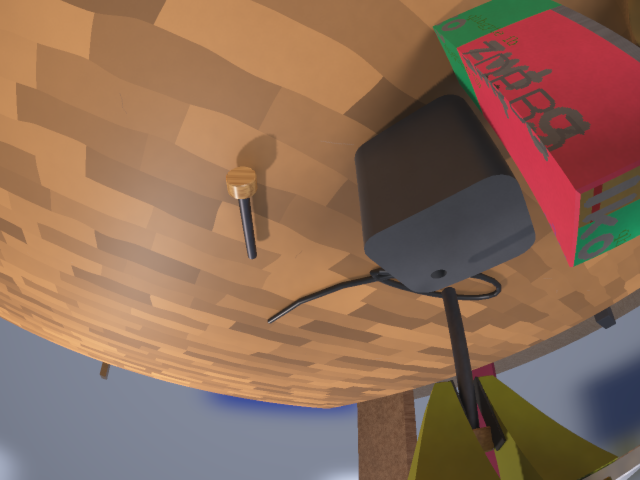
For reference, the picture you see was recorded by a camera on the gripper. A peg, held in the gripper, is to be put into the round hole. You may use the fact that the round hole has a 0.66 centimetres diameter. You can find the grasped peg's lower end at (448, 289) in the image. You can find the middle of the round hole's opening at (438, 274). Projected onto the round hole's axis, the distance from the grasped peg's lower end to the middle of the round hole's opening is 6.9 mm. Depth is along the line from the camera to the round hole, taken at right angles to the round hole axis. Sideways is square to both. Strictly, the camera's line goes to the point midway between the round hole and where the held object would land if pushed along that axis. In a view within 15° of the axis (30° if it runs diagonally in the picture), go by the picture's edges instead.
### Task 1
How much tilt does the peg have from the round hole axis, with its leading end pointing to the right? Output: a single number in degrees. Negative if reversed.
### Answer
0
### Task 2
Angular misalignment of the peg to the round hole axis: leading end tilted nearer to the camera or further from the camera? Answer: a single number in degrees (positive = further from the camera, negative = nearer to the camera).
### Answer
0
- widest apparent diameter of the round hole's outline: 17 px
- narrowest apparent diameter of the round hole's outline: 8 px
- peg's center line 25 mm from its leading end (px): (460, 352)
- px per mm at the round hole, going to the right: 2.5
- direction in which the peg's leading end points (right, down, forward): [0.01, -0.78, 0.63]
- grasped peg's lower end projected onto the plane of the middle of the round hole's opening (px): (444, 273)
